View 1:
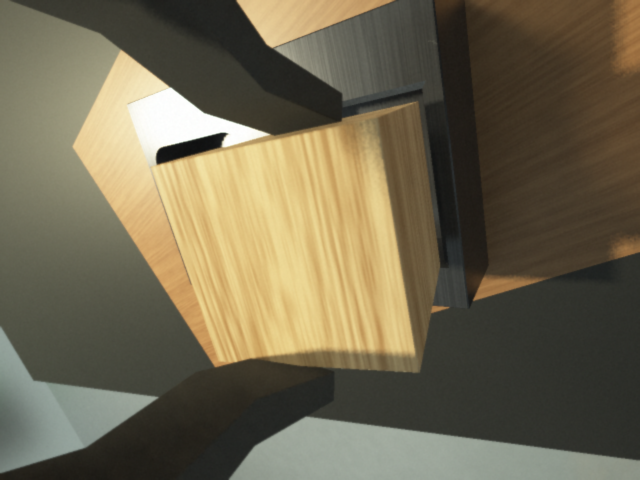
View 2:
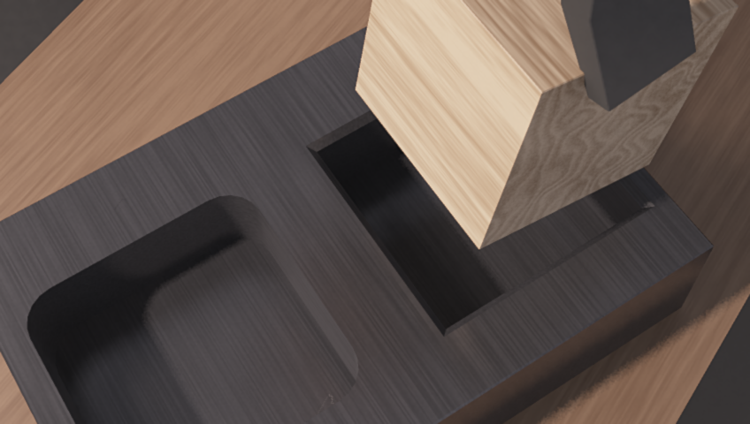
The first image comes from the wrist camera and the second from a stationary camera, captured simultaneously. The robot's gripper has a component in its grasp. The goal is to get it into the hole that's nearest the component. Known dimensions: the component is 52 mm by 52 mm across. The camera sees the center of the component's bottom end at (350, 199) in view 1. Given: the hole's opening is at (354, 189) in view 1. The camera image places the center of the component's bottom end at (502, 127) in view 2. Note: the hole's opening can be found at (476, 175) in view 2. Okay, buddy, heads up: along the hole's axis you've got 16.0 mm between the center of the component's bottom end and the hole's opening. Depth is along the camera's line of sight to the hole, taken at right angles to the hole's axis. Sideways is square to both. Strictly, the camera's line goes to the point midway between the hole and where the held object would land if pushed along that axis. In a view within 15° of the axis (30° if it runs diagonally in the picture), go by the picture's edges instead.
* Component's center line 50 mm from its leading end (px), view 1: (288, 258)
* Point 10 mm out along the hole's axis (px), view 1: (341, 196)
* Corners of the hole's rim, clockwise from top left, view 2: (316, 147), (503, 43), (643, 204), (446, 326)
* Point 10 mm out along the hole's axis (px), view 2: (478, 155)
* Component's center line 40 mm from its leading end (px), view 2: (545, 11)
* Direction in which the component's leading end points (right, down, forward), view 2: [-0.14, 0.56, 0.82]
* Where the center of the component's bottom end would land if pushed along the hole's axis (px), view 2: (497, 161)
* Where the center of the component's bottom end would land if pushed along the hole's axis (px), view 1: (370, 186)
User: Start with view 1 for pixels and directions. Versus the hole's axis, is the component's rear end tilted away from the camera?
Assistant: No
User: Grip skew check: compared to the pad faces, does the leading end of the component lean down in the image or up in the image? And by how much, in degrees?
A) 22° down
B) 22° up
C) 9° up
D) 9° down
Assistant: B
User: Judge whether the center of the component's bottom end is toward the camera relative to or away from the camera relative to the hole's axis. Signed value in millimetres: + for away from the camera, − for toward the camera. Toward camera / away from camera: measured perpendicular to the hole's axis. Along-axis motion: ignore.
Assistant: -6.5
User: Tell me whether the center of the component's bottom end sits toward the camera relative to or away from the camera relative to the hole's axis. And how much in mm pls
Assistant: Toward, 6.5 mm
